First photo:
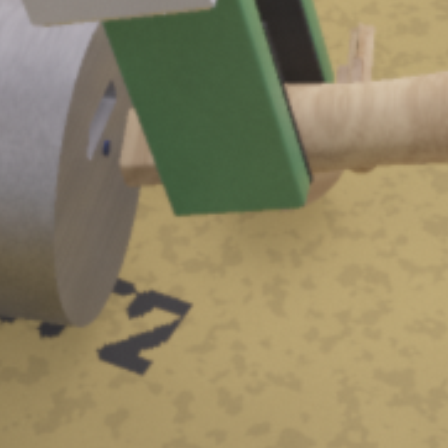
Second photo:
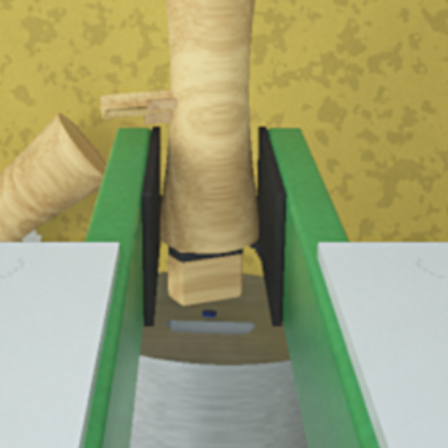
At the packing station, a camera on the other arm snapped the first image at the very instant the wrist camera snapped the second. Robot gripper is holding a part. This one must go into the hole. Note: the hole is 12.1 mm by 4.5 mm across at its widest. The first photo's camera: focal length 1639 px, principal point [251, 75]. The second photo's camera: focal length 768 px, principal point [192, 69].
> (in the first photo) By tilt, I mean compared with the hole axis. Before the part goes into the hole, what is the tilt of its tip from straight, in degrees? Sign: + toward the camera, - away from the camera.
-8°
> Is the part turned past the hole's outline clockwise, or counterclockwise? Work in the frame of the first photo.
counterclockwise
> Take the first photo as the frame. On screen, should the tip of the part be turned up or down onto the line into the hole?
up
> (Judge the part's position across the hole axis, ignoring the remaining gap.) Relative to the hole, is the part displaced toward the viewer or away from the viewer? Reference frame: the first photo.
Away from the viewer
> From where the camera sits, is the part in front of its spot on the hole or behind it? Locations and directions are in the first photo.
behind
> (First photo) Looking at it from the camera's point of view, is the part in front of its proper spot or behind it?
behind
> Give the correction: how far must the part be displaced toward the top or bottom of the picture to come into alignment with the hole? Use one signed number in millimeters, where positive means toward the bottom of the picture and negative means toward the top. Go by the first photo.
-3.0 mm
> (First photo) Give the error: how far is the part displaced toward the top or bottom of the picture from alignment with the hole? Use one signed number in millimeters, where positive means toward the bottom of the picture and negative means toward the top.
+3.0 mm
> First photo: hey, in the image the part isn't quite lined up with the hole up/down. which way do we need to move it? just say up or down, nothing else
up
